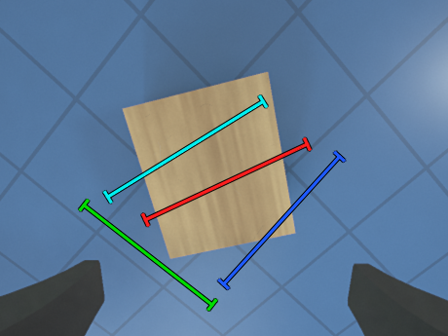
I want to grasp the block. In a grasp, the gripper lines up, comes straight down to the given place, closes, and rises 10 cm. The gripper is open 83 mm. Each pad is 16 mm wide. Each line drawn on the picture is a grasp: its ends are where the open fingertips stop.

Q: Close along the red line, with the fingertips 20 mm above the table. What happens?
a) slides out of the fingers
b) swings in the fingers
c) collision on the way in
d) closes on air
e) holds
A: e
